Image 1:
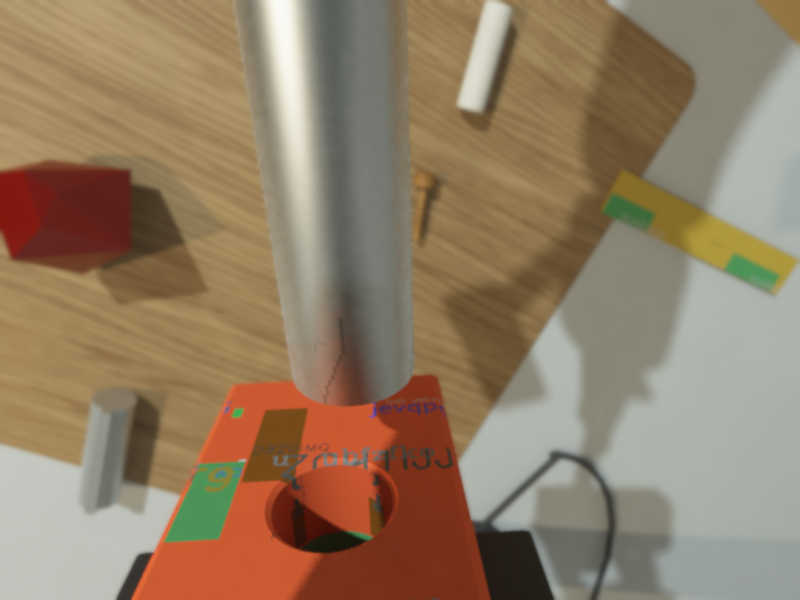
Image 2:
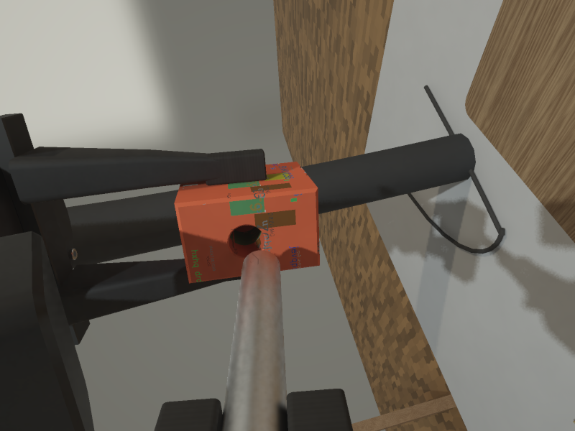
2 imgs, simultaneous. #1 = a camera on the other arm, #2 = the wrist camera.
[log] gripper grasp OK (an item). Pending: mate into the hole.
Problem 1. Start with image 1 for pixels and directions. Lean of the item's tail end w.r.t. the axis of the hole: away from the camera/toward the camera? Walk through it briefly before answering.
If it were straight, the item would be seen about 62° from end-on
It's seen about 55° from end-on
Its tail end leans 62 - 55 = 7° toward the camera, so its tip points away from the camera
Final answer: Toward
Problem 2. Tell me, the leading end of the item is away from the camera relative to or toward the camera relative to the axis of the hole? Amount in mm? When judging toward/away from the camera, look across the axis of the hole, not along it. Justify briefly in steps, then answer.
Image 1: tip at (353, 367), hole at (332, 500)
Image 2: tip at (261, 266), hole at (246, 242)
Let g be the gap along the axis, d the offset away from image 1's camera, and s the offset to the right in image 1
s ≈ 3.1 mm
In image 1 it looks 11.8 mm out along the axis: 0.75 g + 0.66 d - 0.02 s = 11.8
In image 2 it looks 3.2 mm across the axis (right is positive): 1.0 d + 0.05 s = 3.2
Solving: g = 13.1 mm, d = 3.0 mm
Final answer: Away, 3.0 mm
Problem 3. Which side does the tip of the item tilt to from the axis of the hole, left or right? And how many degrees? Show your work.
Tip at (353, 367)
20 mm back along its center line: (335, 158)
If it were straight, that would be at (338, 153)
The difference has a component of 4.9 px left
At about 12.47 px/mm, that's 4.9 / 12.47 = 0.4 mm
Its tail end leans asin(0.4 / 20) = 1° that way, so its tip points right
Final answer: Right, 1°
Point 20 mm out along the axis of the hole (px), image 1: (314, 317)
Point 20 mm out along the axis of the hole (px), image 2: (251, 271)
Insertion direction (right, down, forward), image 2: [-0.17, -0.38, 0.91]
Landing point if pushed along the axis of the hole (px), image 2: (257, 248)
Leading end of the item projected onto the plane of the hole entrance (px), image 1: (361, 476)
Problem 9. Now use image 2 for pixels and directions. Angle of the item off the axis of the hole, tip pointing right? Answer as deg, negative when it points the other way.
7
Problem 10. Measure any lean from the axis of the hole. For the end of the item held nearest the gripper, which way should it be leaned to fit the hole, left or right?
right
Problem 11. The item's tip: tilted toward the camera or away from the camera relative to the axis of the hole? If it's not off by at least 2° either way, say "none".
none
